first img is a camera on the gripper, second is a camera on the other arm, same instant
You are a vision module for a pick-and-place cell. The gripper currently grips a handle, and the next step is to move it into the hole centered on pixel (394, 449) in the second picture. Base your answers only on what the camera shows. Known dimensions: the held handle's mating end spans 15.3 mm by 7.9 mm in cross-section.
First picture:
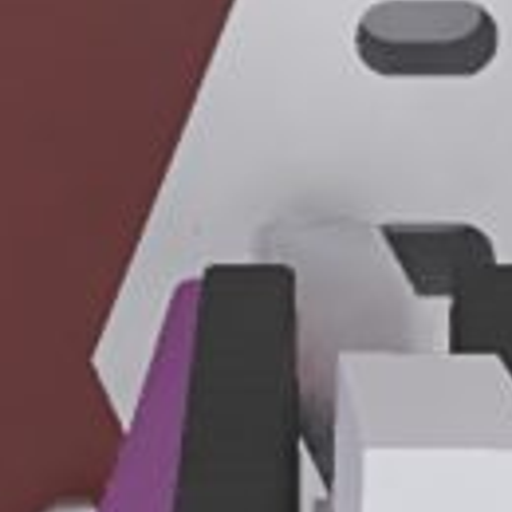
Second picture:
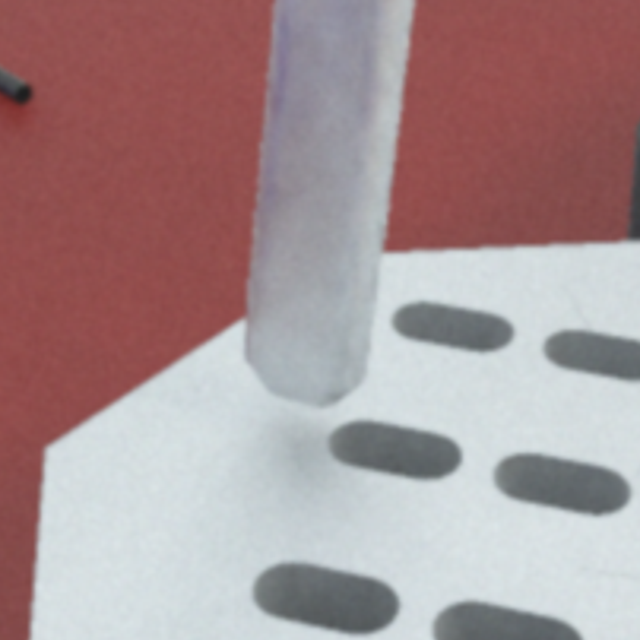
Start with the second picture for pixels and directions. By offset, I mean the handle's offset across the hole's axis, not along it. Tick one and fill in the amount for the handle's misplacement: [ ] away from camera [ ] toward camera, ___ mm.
Away from camera, 6 mm
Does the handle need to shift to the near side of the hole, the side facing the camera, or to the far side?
near
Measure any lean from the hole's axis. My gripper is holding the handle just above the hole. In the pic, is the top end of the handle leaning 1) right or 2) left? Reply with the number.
1
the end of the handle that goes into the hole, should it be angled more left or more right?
right
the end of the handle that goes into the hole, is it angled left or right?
left
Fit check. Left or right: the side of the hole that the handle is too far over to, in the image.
Left
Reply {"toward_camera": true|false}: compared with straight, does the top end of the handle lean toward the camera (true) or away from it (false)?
{"toward_camera": false}
